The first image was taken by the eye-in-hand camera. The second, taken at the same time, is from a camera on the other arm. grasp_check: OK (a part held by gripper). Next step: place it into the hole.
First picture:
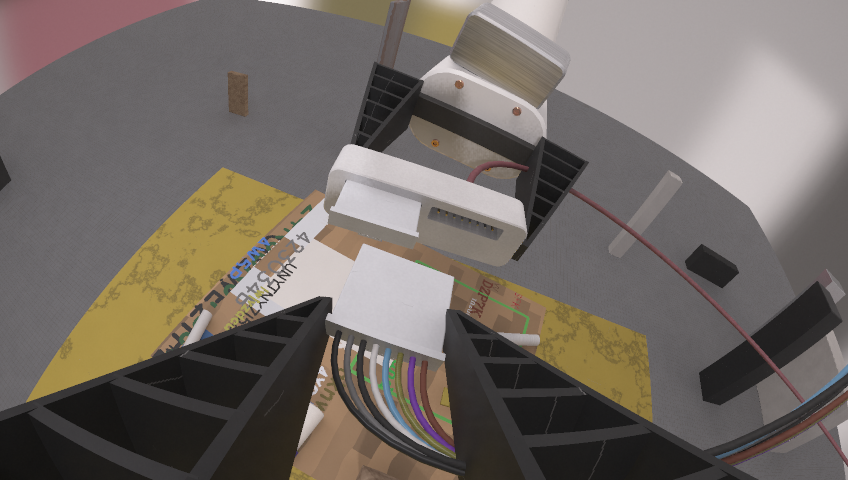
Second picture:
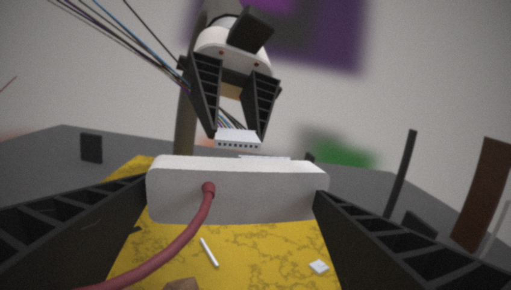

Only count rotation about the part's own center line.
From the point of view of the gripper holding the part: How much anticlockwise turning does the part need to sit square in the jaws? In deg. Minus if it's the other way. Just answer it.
11
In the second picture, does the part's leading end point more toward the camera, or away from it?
Toward
